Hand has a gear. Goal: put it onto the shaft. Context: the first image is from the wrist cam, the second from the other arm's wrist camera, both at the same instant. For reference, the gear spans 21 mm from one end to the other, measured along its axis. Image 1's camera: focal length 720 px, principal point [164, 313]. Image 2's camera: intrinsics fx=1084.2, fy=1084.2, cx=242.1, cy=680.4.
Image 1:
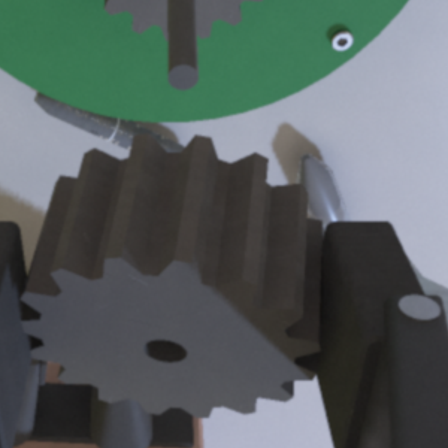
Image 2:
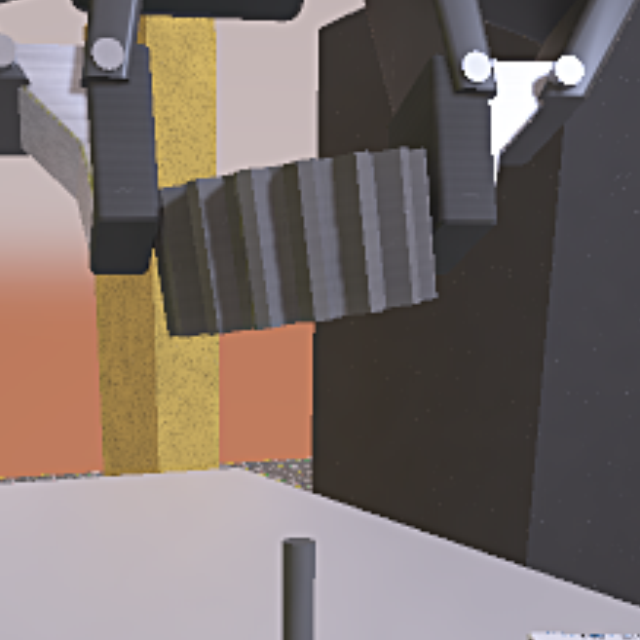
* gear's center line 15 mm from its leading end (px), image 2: [289, 216]
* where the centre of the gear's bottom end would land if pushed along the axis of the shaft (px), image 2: [297, 541]
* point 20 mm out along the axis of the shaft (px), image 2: [300, 423]
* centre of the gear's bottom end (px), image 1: [184, 236]
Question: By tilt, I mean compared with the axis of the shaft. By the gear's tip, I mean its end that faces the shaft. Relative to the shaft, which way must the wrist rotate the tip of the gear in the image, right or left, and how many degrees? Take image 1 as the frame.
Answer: Left, 8.2 degrees
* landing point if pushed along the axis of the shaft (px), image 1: [181, 80]
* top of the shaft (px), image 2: [299, 541]
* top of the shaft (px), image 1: [183, 77]
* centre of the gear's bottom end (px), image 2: [301, 316]
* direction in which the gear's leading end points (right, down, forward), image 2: [0.14, 0.92, 0.36]
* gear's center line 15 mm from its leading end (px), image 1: [171, 315]
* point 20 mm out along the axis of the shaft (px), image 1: [184, 156]
